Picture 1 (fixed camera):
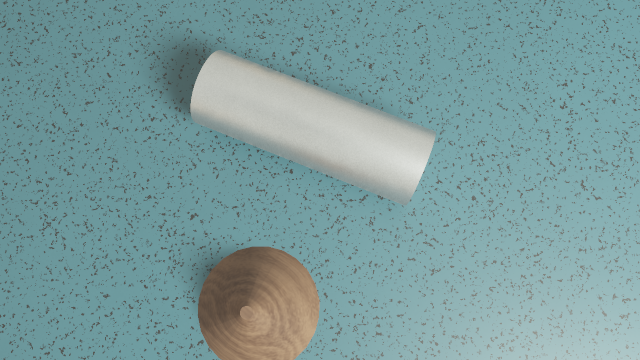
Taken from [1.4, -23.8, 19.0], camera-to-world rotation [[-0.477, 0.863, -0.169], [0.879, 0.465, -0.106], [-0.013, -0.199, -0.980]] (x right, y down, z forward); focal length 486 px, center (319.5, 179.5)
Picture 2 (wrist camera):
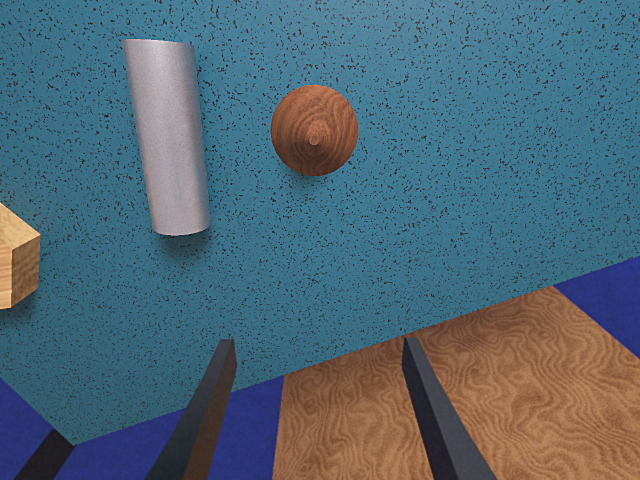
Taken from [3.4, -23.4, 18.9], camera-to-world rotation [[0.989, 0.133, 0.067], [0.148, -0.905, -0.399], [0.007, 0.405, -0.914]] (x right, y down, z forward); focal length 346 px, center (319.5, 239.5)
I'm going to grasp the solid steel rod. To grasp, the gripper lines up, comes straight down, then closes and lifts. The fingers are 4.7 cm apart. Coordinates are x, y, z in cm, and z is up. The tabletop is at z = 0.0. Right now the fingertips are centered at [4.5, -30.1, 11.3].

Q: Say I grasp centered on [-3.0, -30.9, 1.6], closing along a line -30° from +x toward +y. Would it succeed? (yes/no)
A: no
